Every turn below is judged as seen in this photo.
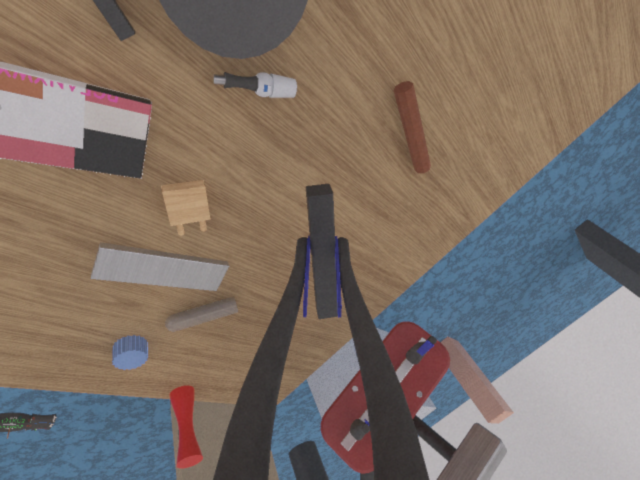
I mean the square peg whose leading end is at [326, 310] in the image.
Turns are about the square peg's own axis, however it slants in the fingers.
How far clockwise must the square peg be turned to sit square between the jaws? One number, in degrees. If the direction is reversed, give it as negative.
+9.1
